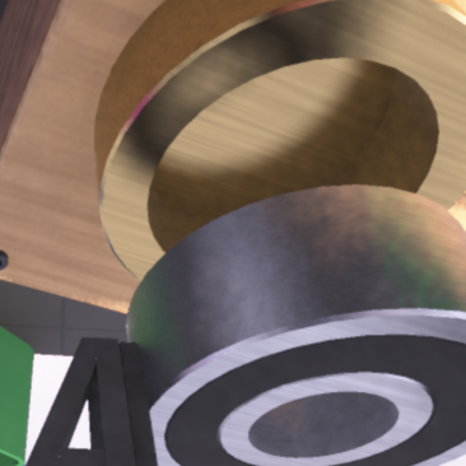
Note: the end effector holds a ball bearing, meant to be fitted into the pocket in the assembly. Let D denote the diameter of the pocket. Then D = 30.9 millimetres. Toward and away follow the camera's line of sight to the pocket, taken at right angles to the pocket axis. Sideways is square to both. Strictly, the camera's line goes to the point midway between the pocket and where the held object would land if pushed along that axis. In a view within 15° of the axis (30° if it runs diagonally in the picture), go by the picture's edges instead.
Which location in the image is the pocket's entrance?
x=281, y=190
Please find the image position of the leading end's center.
x=283, y=312
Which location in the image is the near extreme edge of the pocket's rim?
x=247, y=82
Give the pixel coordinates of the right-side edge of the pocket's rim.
x=438, y=127
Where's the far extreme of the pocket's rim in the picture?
x=307, y=269
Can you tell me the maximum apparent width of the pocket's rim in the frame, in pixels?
309
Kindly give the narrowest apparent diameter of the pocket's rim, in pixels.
196
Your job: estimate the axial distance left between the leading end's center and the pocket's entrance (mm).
18.8
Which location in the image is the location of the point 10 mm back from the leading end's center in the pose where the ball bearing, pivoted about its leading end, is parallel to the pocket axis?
x=310, y=399
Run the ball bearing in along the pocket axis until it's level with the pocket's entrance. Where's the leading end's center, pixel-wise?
x=244, y=190
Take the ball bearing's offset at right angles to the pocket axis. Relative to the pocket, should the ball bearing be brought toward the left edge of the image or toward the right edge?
It should be brought toward the right edge.
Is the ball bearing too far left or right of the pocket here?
left
